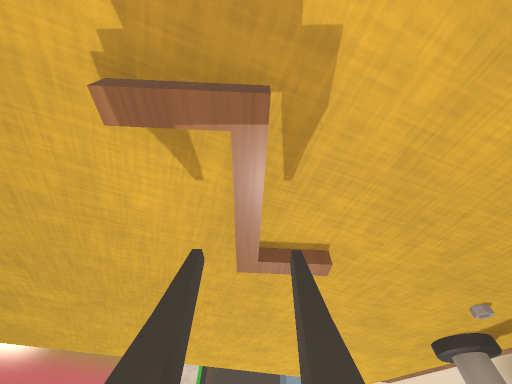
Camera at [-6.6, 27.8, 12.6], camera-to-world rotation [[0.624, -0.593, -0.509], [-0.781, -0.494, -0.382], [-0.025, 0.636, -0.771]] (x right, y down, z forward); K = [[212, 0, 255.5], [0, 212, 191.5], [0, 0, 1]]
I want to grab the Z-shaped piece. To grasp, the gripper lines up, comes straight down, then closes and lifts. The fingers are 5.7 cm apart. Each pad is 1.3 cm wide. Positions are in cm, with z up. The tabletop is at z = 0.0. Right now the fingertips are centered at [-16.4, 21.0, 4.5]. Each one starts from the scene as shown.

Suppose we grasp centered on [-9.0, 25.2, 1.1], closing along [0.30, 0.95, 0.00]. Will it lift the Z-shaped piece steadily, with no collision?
No.

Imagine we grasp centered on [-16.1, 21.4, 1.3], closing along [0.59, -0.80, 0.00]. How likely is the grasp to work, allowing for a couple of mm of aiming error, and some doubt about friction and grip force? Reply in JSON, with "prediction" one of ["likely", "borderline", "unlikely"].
{"prediction": "borderline"}

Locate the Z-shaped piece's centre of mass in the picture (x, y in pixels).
[248, 205]

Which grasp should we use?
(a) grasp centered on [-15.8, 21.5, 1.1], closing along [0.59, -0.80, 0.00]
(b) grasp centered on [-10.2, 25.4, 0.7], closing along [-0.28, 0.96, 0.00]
(a)

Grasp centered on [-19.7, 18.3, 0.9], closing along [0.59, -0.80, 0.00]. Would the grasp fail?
No

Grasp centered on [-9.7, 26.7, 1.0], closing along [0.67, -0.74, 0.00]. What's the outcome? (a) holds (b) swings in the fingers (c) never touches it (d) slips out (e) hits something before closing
e

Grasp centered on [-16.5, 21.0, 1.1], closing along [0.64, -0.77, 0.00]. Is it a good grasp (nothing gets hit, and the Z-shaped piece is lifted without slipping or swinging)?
Yes.

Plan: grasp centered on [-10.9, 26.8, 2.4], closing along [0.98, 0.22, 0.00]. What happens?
The fingers miss it, and close on air.

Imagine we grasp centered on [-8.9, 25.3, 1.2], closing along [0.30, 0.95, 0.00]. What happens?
A finger catches its edge, and pushes it aside.

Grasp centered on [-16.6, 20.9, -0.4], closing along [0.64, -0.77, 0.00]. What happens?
A finger hits the table on the way in.
